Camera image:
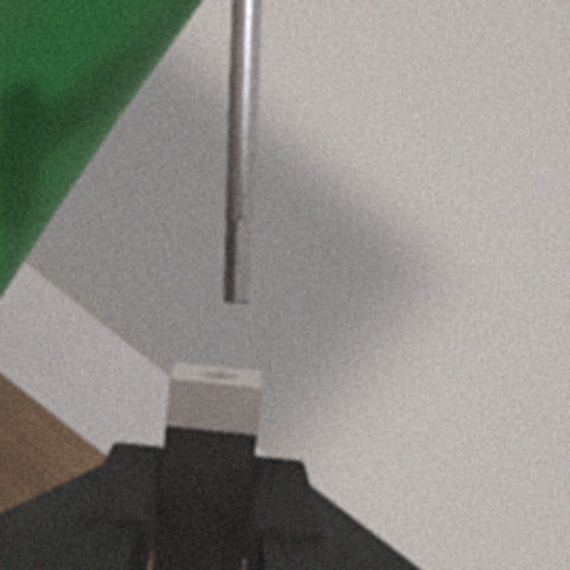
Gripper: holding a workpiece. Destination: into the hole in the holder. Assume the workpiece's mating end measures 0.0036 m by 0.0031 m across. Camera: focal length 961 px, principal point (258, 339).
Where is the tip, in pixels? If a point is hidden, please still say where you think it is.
(237, 302)
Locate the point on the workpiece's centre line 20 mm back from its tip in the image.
(242, 136)
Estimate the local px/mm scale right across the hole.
8.6
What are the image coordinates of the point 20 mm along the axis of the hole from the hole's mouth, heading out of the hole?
(235, 202)
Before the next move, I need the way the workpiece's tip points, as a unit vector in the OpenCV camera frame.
[-0.04, 0.98, 0.17]
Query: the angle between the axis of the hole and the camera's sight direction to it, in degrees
79.7
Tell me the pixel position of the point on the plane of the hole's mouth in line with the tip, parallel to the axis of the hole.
(230, 365)
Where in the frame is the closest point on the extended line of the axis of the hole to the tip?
(224, 307)
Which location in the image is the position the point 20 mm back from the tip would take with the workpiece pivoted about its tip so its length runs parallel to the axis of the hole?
(254, 137)
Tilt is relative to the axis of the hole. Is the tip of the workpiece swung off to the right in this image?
Yes.
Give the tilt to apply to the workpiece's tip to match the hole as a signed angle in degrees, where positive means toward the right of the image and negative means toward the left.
-4.2°
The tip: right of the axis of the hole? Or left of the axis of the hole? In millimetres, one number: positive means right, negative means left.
1
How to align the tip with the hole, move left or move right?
Left
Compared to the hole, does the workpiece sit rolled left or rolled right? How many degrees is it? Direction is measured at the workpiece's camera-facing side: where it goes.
Can't tell exactly from this view: somewhere between 31.0 degrees left and 3.0 degrees right. I'd look again from closer, or from another side.
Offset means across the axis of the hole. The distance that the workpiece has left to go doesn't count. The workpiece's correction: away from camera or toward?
Toward the camera.
